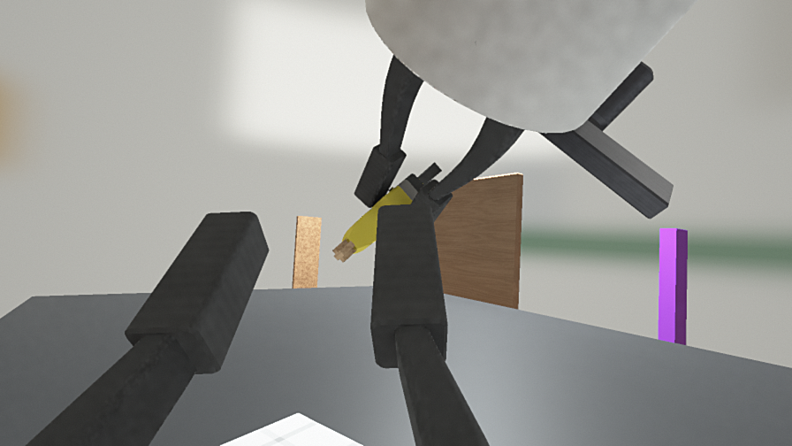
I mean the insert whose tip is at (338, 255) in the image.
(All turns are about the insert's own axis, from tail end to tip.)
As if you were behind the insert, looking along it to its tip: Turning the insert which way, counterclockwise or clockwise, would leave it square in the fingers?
clockwise
